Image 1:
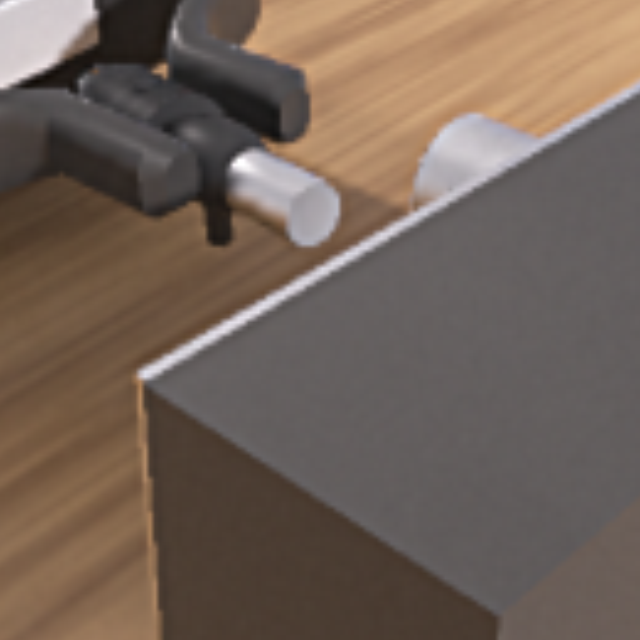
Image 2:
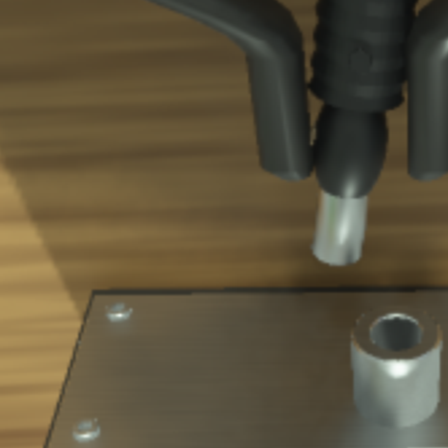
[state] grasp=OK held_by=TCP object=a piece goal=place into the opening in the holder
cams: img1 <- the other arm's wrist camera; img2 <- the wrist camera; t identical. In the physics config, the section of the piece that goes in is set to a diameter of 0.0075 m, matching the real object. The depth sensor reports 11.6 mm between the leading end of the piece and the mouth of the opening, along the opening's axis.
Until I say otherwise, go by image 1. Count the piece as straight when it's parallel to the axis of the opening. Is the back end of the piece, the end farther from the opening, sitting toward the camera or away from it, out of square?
Away from it
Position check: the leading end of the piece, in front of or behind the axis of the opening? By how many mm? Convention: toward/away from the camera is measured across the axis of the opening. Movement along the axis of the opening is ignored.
in front, 3.6 mm
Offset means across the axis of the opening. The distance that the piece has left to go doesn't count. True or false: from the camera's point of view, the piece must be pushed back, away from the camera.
True
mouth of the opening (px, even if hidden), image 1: (453, 176)
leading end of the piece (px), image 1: (313, 214)
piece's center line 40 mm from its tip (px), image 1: (118, 109)
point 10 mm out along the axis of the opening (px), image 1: (381, 144)
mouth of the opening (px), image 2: (396, 332)
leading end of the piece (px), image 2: (336, 252)
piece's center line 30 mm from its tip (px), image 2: (360, 59)
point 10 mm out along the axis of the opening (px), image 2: (396, 282)
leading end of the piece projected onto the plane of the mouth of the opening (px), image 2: (339, 310)
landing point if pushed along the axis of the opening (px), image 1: (396, 255)
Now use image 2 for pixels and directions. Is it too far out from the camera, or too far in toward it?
Too far out from the camera, 5.5 mm.
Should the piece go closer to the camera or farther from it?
Closer
